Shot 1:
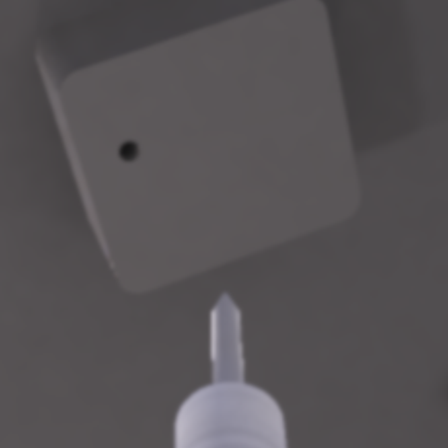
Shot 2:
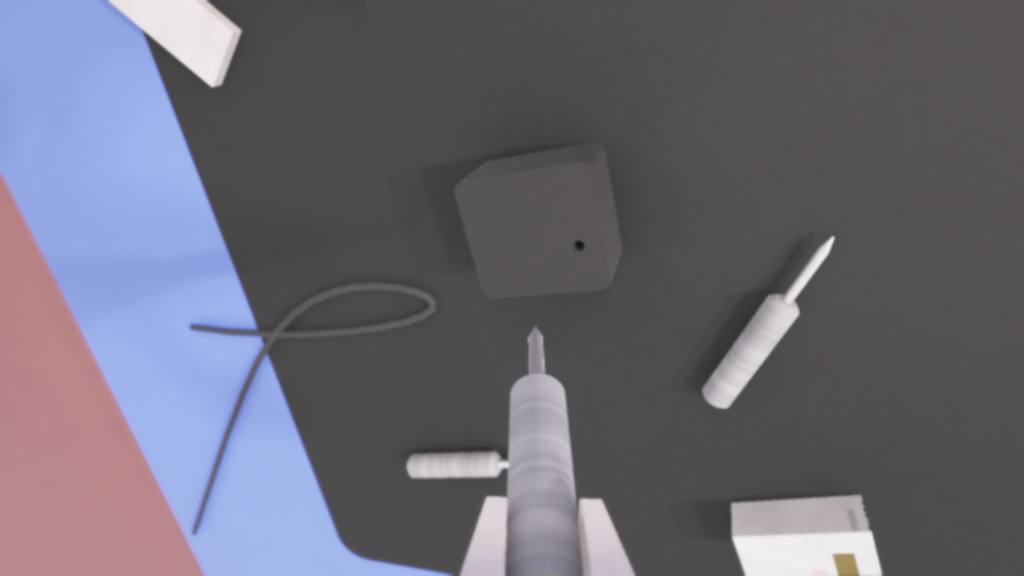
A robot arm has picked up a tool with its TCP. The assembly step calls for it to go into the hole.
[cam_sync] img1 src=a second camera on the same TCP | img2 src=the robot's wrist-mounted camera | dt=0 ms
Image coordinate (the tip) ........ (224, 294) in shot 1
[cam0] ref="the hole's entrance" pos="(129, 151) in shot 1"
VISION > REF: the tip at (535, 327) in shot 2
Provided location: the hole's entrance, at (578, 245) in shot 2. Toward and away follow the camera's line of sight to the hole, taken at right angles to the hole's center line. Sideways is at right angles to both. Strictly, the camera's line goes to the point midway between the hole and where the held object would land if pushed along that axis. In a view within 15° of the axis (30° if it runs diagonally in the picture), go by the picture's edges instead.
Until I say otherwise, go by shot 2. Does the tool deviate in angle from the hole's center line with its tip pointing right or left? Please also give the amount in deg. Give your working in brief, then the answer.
Tip at (535, 327)
50 mm back along its center line: (539, 459)
If it were straight, that would be at (468, 453)
The difference has a component of 65.3 px right
At about 5.11 px/mm, that's 65.3 / 5.11 = 12.8 mm
Its back end leans asin(12.8 / 50) = 15° that way, so its tip points left
Answer: left, 15°
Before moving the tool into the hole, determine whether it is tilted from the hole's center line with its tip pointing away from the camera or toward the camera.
away
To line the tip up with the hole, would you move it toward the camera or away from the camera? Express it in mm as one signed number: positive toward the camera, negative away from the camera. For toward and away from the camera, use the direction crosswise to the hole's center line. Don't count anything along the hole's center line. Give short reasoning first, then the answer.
Shot 2: tip at (535, 327), hole at (578, 245)
Shot 1: tip at (224, 294), hole at (129, 151)
Let g be the gap along the axis, d the offset away from shot 2's camera, and s the offset to the right in shot 2
s ≈ -0.2 mm
In shot 2 it looks 24.9 mm out along the axis: 0.43 g + 0.9 d = 24.9
In shot 1 it looks 23.7 mm out along the axis: 0.43 g - 0.57 d - 0.7 s = 23.7
Solving: g = 56.0 mm, d = 0.9 mm
Answer: +0.9
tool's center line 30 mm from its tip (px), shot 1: (229, 425)
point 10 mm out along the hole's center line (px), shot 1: (142, 172)
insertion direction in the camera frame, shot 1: [-0.27, -0.43, 0.87]
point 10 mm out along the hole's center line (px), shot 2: (573, 257)
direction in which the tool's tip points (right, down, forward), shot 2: [0.02, -0.45, 0.89]
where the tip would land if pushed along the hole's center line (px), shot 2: (577, 247)
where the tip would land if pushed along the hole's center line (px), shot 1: (132, 147)
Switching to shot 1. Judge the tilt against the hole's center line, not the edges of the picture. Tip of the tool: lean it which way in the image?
Left
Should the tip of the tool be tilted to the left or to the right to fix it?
The tip should be tilted to the left.
